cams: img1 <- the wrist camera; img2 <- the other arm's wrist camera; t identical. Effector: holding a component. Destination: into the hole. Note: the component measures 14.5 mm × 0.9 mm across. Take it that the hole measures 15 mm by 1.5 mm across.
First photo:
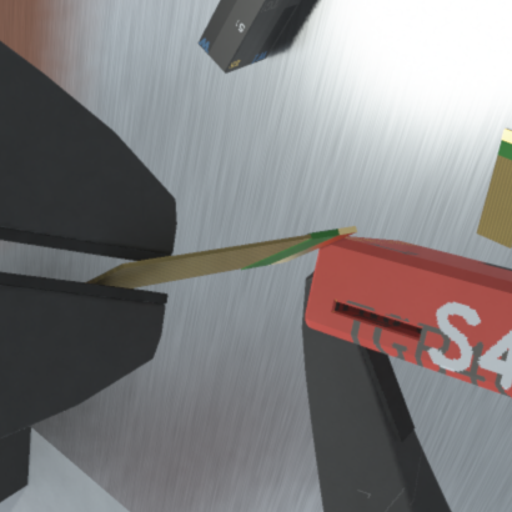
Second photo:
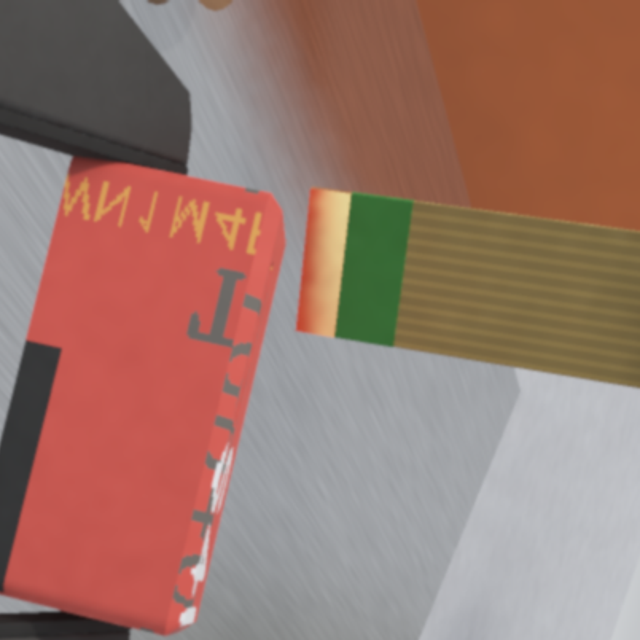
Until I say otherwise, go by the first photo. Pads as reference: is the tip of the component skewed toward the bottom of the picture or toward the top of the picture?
Up

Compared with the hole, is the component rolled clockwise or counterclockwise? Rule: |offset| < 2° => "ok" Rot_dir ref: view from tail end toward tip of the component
Counterclockwise

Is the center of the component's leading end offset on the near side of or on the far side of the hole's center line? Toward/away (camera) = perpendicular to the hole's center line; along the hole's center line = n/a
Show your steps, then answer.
The first photo: tip at [319, 244], hole at [375, 319]
The second photo: tip at [303, 260], hole at [253, 345]
Let g be the gap along the axis, d the offset away from the first photo's camera, and s the offset downward in the first photo
s ≈ -10.6 mm
In the first photo it looks 7.9 mm out along the axis: 0.56 g + 0.83 d + 0.05 s = 7.9
In the second photo it looks 3.1 mm out along the axis: 1.0 g - 0.09 s = 3.1
Solving: g = 2.1 mm, d = 8.7 mm
Final answer: Far side

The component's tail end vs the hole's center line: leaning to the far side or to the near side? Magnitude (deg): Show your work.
If it were straight, the component would be seen about 37° from end-on
It's seen about 40° from end-on
Its tail end leans 40 - 37 = 3° to the far side, so its tip points to the near side
Final answer: Far side, 3°

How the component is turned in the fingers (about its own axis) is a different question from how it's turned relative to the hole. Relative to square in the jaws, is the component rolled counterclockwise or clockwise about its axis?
Counterclockwise

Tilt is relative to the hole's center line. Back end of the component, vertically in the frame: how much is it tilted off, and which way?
9°, down
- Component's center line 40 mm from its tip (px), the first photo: [106, 280]
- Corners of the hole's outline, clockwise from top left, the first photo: [335, 301], [420, 328], [418, 338], [333, 310]
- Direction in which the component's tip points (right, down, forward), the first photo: [0.72, -0.17, 0.67]
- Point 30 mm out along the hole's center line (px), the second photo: [581, 416]
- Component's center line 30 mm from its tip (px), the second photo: [618, 308]
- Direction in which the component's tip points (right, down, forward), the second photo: [-0.94, -0.19, 0.28]
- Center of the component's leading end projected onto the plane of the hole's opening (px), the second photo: [283, 255]
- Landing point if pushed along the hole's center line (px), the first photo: [328, 245]

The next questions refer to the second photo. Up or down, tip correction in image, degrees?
Up 3°
